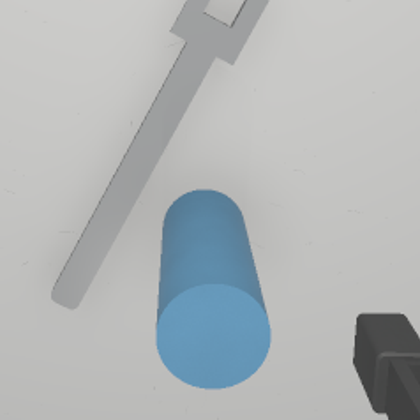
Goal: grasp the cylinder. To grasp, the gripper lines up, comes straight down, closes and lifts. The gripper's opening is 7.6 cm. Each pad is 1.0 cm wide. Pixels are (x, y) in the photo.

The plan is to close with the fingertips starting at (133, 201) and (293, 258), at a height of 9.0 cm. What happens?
The fingers miss it, and close on air.
